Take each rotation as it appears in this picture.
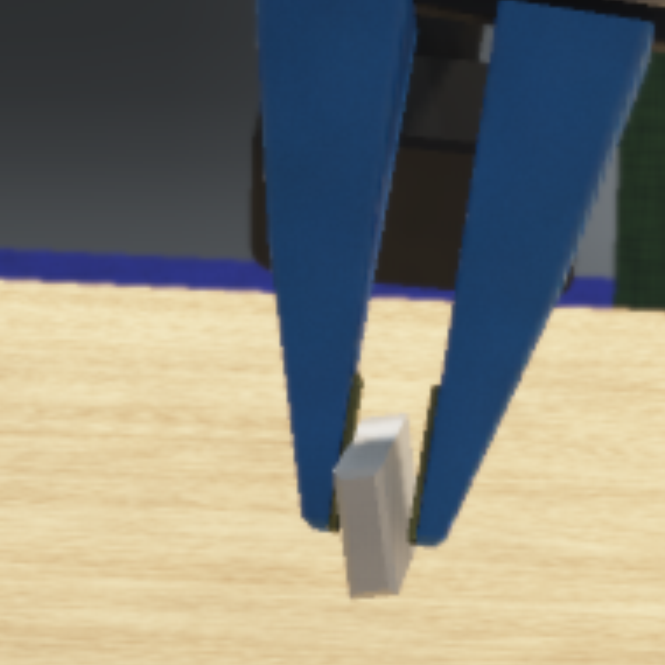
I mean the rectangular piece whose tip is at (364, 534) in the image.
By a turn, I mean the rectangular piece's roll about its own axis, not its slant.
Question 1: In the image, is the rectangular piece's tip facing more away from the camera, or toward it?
toward
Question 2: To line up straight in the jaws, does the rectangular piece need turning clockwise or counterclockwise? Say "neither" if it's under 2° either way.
clockwise
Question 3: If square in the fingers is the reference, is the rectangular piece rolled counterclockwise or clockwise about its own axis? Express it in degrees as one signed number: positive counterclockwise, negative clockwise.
16
